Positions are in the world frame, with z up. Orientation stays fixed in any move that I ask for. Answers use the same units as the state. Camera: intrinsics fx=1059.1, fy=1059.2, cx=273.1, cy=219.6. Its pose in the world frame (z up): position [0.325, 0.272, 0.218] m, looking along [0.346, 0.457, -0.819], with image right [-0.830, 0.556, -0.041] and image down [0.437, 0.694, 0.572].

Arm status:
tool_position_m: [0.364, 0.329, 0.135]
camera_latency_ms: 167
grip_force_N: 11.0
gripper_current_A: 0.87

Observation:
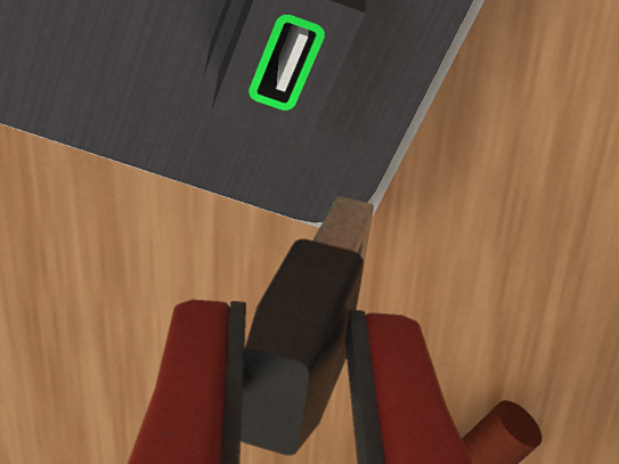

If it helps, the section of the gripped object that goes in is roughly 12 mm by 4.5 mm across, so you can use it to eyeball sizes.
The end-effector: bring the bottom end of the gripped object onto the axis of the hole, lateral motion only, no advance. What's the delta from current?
[0.005, -0.008, 0.000]
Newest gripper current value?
0.87 A
